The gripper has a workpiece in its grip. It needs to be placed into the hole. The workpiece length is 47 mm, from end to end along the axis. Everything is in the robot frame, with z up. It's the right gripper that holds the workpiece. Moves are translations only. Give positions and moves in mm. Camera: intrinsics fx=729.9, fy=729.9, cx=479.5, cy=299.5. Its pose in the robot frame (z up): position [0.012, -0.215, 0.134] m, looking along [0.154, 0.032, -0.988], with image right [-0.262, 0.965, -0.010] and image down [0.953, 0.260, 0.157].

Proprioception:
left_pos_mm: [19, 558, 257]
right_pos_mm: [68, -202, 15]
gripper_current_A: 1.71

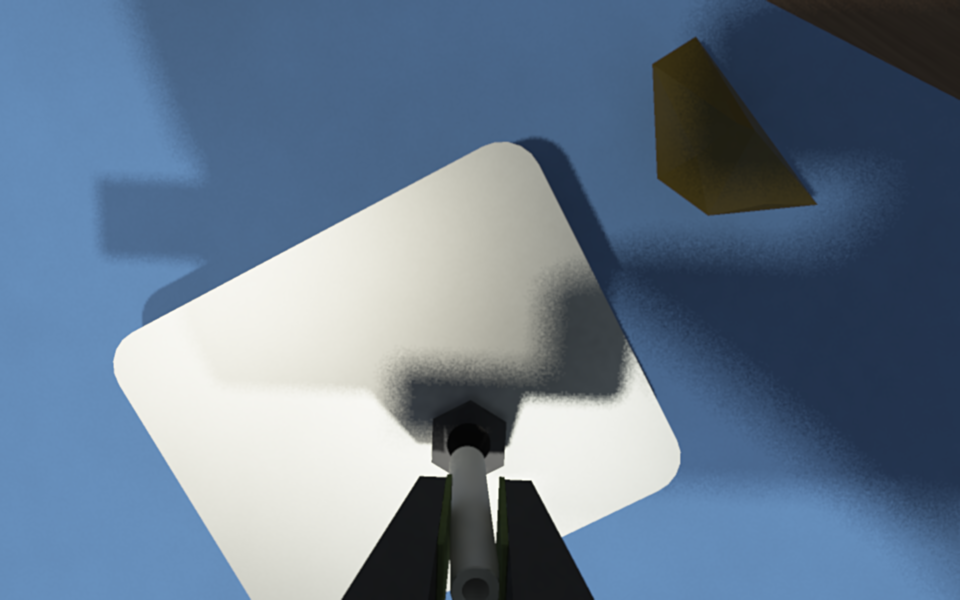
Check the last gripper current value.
1.71 A

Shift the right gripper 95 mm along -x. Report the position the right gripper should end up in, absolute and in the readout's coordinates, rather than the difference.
[-27, -202, 15]

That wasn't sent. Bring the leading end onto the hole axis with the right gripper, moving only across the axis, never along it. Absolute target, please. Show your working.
Now at [68, -202, 15]
Move by [-2, 0, 0]
x: 68 - 2 = 66
y: -202 + 0 = -202
z: 15 + 0 = 15
Answer: [66, -202, 15]
